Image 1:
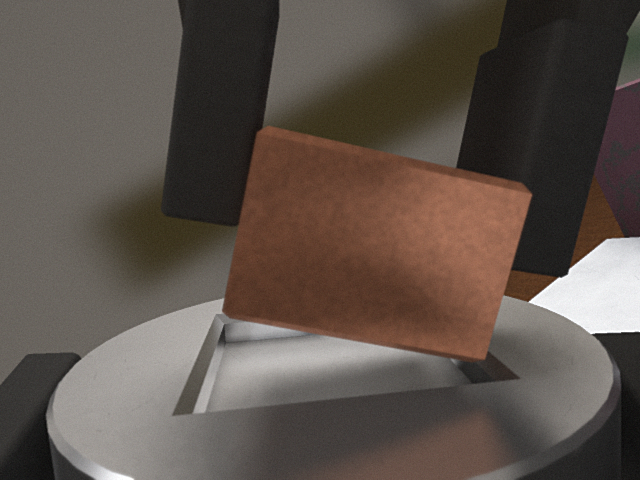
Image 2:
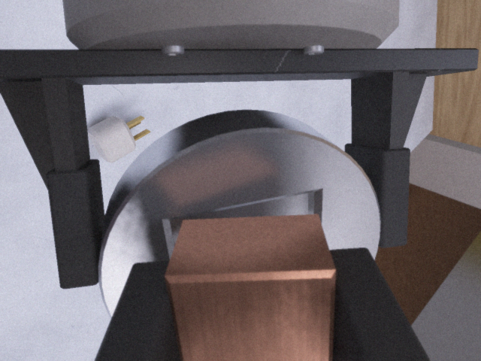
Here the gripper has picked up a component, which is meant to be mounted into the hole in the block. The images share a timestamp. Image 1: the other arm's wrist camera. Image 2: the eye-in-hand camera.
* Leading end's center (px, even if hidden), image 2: [253, 269]
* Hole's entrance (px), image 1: [332, 338]
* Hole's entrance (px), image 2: [250, 268]
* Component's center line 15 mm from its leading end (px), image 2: [253, 316]
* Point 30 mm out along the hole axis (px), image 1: [317, 140]
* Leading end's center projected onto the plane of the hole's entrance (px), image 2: [245, 251]
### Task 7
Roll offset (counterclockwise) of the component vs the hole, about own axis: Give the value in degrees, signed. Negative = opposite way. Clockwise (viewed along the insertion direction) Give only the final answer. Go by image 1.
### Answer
0
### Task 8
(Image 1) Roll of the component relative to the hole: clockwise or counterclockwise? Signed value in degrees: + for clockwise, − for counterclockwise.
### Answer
0
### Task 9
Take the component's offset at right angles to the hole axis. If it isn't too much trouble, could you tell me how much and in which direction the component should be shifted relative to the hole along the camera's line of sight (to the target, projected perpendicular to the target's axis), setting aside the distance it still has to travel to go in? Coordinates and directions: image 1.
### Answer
5.7 mm away from the camera
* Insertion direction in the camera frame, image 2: [-0.25, -0.42, 0.87]
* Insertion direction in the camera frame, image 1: [0.07, 0.99, 0.12]
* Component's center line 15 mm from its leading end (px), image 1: [364, 197]
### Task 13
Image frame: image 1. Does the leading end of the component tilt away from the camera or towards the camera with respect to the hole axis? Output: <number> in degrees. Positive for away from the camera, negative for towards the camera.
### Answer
+2
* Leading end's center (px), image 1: [339, 302]
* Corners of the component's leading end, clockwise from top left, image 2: [188, 221], [313, 215], [312, 312], [202, 315]
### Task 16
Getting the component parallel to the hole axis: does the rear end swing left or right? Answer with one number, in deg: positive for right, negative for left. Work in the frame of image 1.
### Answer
-17
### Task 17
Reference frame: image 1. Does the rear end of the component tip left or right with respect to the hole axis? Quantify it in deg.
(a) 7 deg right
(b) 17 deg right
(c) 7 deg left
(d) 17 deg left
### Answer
b
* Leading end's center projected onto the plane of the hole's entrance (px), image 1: [343, 351]
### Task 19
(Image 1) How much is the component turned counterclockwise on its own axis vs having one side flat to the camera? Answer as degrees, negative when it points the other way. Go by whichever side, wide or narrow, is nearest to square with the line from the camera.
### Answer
+10
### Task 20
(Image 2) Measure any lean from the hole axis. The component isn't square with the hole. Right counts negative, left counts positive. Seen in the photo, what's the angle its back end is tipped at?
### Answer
15°
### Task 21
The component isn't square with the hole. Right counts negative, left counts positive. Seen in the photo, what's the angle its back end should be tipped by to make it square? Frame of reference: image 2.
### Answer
-15°
